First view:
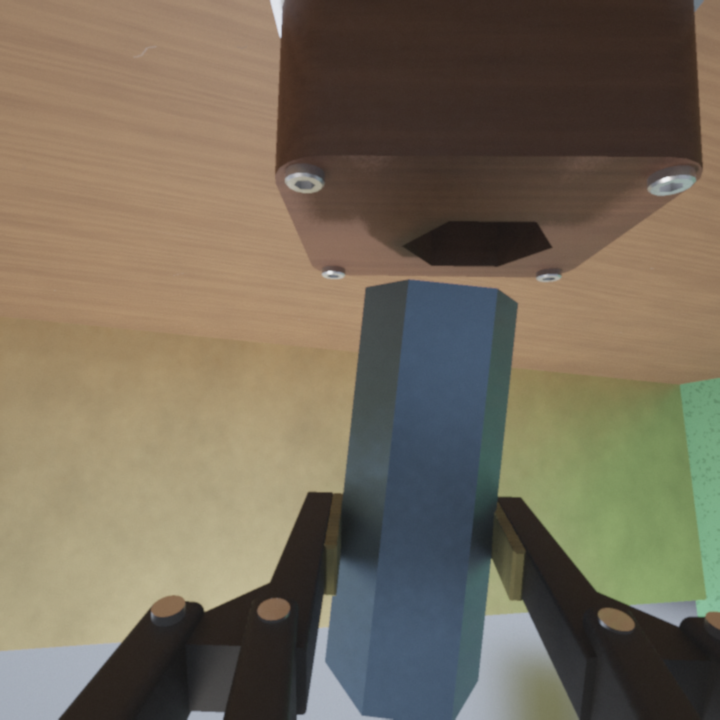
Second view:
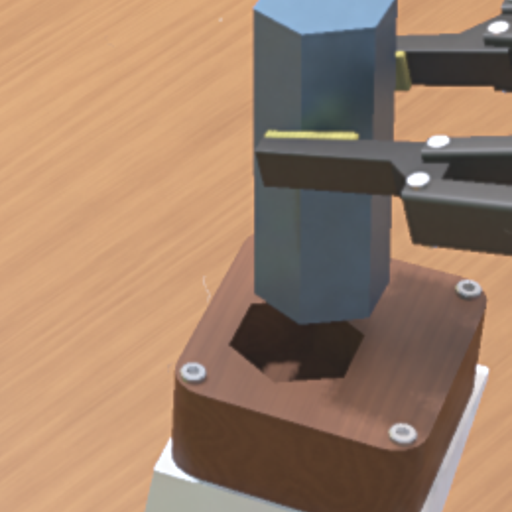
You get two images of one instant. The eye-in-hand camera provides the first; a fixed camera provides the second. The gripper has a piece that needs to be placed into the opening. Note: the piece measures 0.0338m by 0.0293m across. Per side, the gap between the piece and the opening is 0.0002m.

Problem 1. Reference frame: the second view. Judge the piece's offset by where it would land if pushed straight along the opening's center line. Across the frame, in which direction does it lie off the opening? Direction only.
right

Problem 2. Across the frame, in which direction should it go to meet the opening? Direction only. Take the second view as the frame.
left

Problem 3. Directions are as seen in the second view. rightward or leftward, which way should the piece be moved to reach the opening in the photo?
leftward

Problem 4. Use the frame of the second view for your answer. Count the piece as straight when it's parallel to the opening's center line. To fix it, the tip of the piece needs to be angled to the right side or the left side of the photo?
It needs to be angled to the left side.

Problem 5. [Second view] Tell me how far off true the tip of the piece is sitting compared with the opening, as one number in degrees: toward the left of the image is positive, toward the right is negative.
-4°

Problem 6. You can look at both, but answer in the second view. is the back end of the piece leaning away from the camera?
yes

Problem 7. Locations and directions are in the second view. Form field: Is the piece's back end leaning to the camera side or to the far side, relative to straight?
The back end leans 6° to the far side.

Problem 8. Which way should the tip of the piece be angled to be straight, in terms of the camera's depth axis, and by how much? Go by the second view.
Away from the camera, 6°

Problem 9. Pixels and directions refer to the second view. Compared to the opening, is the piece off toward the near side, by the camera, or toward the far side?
Toward the far side, 7 mm.
